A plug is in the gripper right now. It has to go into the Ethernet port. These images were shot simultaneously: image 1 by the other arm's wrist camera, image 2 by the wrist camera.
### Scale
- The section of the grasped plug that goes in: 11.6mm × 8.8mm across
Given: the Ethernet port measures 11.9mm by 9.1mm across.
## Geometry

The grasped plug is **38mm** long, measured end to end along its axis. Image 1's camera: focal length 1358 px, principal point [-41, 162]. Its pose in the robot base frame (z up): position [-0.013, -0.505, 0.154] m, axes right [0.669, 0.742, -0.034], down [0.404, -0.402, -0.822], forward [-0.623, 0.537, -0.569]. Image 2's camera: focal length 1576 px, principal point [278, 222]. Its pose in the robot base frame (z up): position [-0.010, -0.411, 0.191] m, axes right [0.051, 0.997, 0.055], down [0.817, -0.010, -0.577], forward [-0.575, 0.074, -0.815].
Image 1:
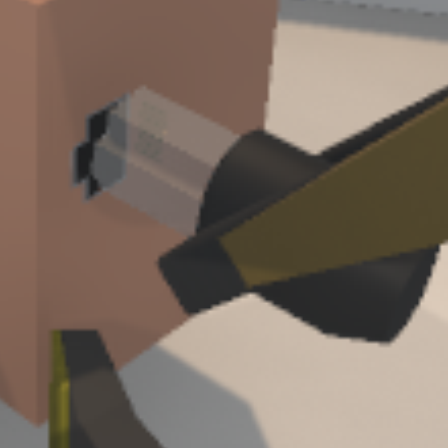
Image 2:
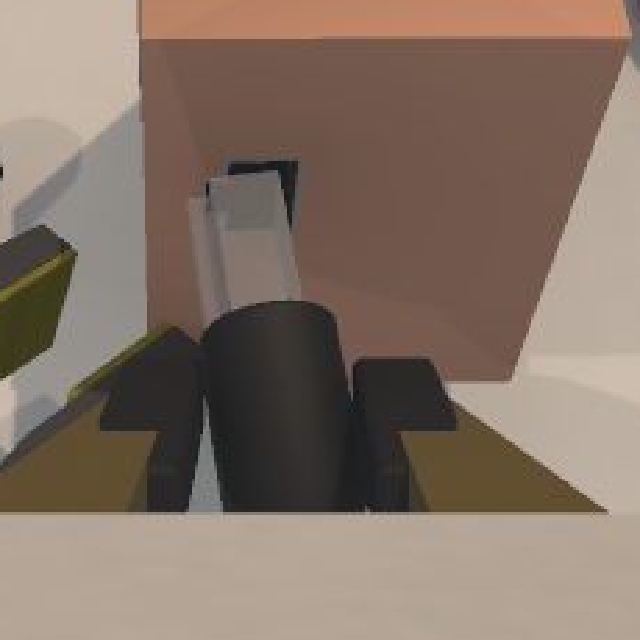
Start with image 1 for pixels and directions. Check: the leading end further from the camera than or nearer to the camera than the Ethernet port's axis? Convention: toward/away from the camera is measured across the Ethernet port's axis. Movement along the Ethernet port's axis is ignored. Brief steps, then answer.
Image 1: leading end at [119, 136], Ethernet port at [106, 148]
Image 2: leading end at [243, 202], Ethernet port at [261, 196]
Let g be the gap along the axis, d the offset away from image 1's camera, and s the offset downward in image 1
s ≈ -1.9 mm
In image 1 it looks 0.7 mm out along the axis: 0.83 g + 0.55 d = 0.7
In image 2 it looks -1.8 mm across the axis (right is positive): 0.69 d - 0.72 s = -1.8
Solving: g = 3.9 mm, d = -4.6 mm
Final answer: Nearer
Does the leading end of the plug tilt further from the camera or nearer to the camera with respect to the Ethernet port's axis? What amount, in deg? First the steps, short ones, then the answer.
If it were straight, the plug would be seen about 57° from end-on
It's seen about 66° from end-on
Its tail end leans 66 - 57 = 9° further from the camera, so its leading end points nearer to the camera
Final answer: 9 deg nearer
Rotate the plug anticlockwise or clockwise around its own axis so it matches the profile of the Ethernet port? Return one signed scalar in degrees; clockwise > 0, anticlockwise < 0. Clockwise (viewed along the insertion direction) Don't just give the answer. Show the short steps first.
Across its leading end, its midline runs from [114, 173] to [124, 98]
Matched to the Ethernet port, that would run from [113, 174] to [125, 97]
So it's rolled about 2° anticlockwise
Final answer: 2
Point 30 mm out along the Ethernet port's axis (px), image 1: [309, 257]
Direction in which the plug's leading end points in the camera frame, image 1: [-0.75, -0.45, 0.49]
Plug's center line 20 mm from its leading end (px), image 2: [275, 387]
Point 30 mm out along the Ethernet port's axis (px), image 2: [275, 459]
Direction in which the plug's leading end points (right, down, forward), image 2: [-0.16, -0.87, 0.47]
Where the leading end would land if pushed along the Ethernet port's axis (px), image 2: [241, 170]
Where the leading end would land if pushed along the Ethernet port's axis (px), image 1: [95, 124]
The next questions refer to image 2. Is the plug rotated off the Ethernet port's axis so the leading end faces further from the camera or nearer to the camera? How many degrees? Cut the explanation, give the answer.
7 deg nearer
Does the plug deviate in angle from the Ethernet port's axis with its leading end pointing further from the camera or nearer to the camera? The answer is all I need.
Nearer
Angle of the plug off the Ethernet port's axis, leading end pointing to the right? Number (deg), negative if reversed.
-6
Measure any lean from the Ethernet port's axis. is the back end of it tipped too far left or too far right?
right
